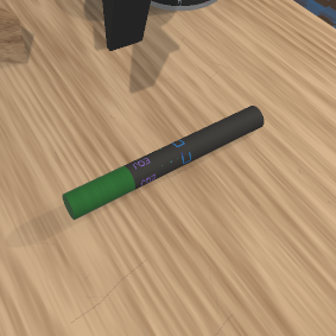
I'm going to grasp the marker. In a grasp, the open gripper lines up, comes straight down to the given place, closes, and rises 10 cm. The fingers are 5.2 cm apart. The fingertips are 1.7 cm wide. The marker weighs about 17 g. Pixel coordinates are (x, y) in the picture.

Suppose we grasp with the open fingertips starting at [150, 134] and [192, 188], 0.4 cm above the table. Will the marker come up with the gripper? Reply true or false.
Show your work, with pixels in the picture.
Way in: clear.
The fingers overlap it by 1.2 cm from their tips.
Width at the pads: 1.6 cm
Once gripped, the pads press on it head-on.
Weight: about 17 g
Center of mass: [169, 158], 0.2 cm horizontally from the middle of where it's gripped
The pads can hold that.
Answer: true
